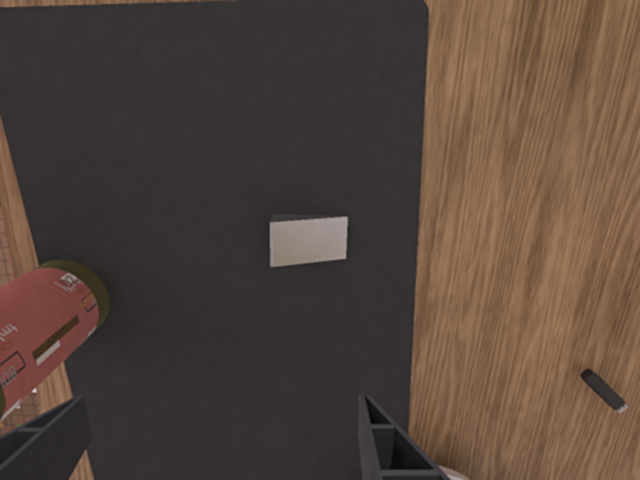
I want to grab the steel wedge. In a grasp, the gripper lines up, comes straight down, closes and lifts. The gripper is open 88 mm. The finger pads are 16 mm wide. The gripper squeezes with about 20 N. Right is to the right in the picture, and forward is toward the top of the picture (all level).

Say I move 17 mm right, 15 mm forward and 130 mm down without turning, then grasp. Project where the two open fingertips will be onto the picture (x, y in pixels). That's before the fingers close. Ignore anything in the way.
[225, 245] and [366, 244]

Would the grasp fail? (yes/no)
yes

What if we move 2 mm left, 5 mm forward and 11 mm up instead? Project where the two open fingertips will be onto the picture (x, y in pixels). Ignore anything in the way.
[59, 428] and [357, 425]

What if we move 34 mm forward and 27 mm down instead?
[112, 286] and [354, 284]

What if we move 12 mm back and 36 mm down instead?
[139, 380] and [349, 378]

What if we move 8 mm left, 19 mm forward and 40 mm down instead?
[115, 307] and [331, 305]
